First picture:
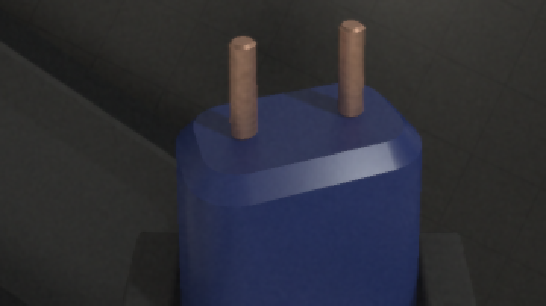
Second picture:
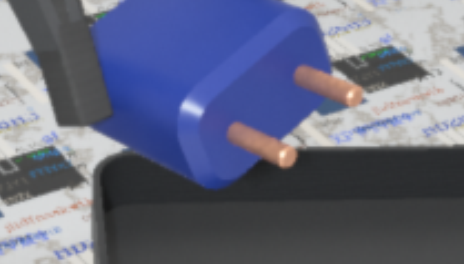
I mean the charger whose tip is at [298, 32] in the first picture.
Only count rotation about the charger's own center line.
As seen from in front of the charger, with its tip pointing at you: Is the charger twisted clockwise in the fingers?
No
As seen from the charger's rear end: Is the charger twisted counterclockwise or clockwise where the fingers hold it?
Clockwise
